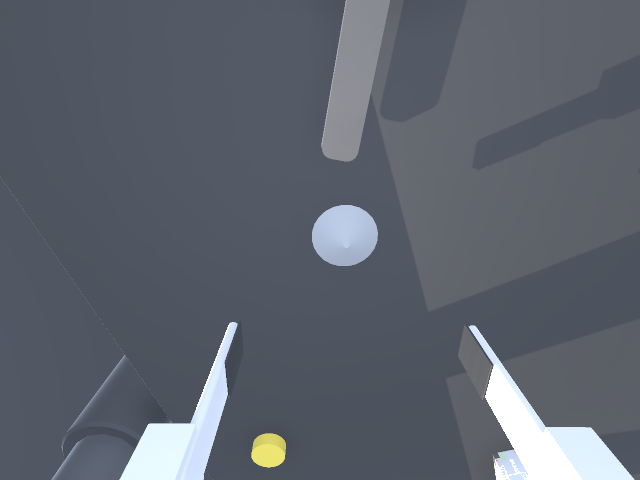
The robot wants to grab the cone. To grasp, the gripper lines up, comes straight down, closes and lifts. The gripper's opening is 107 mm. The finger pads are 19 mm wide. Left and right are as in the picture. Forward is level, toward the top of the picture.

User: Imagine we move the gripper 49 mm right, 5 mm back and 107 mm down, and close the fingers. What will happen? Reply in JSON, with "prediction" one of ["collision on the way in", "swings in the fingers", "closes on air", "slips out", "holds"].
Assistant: {"prediction": "slips out"}

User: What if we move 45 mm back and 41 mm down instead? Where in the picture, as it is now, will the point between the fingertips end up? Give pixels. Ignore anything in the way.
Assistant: (343, 354)

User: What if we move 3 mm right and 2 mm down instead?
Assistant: (357, 335)

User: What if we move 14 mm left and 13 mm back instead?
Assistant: (323, 360)

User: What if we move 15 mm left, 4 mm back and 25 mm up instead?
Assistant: (322, 383)
